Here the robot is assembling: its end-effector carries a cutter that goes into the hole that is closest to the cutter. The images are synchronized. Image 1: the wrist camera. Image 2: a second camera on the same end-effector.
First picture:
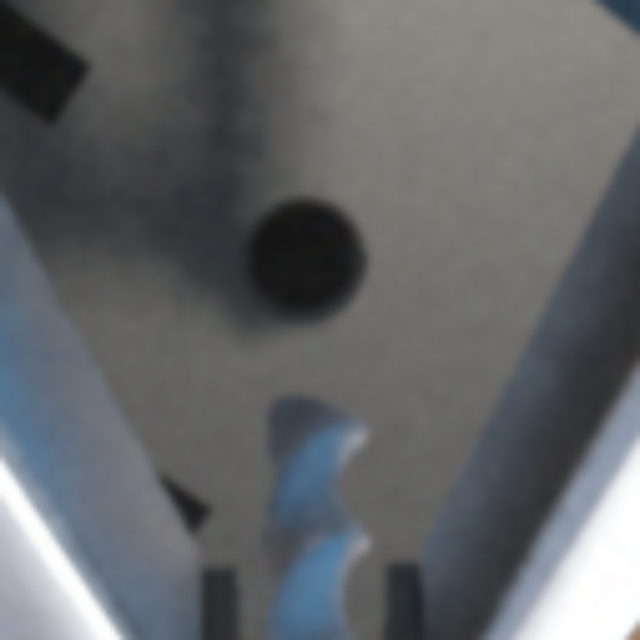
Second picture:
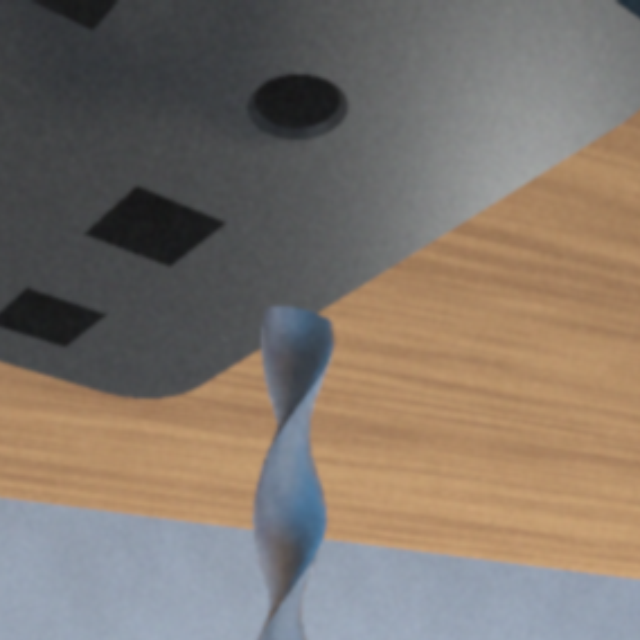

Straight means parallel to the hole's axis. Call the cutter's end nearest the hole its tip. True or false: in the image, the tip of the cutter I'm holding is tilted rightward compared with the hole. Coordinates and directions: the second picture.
True
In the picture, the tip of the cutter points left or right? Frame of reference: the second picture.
right
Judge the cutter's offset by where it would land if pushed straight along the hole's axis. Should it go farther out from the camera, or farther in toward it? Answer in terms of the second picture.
Farther in toward the camera, 5.3 mm.
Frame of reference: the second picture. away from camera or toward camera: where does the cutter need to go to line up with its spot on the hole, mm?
toward camera, 5.3 mm
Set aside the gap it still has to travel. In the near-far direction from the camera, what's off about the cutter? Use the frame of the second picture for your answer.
It's too far from the camera.
